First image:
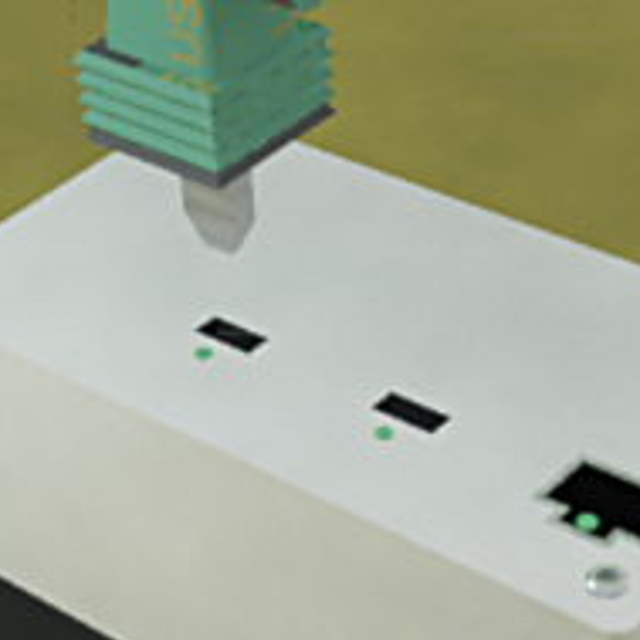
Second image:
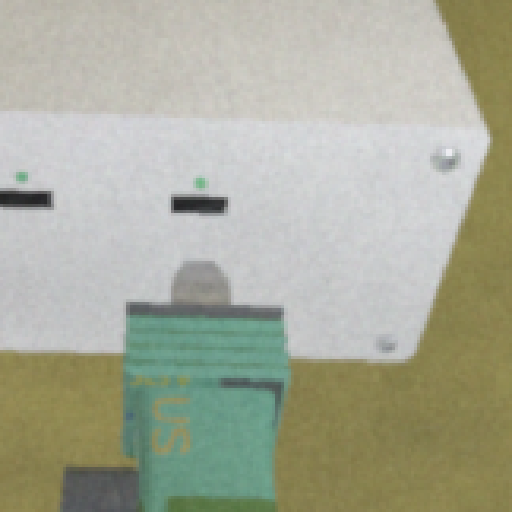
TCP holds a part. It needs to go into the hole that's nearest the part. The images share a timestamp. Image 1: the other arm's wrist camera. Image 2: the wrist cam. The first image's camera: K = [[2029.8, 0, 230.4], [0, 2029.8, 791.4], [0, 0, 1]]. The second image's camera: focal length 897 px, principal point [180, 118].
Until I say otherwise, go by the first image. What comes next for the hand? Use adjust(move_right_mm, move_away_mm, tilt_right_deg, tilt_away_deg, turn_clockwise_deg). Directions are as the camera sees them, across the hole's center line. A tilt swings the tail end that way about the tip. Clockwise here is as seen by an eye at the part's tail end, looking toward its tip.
adjust(-0.1, 0.1, 0, 0, 0)

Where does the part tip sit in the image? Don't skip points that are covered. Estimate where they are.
[222, 246]

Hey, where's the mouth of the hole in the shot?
[231, 334]

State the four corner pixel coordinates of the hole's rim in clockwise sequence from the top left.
[193, 330], [214, 315], [269, 339], [248, 354]

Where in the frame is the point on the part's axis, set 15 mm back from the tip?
[210, 119]

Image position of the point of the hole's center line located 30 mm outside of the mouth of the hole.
[205, 86]

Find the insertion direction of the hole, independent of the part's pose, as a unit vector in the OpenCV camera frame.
[0.09, 0.69, 0.72]

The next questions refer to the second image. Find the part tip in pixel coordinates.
[199, 264]

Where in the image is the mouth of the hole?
[198, 205]

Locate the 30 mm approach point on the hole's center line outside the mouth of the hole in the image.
[203, 381]

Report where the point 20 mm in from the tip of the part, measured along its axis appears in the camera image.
[202, 391]

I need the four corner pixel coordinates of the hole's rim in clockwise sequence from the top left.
[171, 195], [227, 197], [225, 214], [170, 212]

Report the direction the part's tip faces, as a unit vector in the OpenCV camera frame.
[0.00, -0.64, 0.77]

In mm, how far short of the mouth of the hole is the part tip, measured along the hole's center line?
11.4 mm

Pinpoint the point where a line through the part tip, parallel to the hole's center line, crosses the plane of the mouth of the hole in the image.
[198, 204]

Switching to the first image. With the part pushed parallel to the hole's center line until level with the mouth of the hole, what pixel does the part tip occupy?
[231, 335]
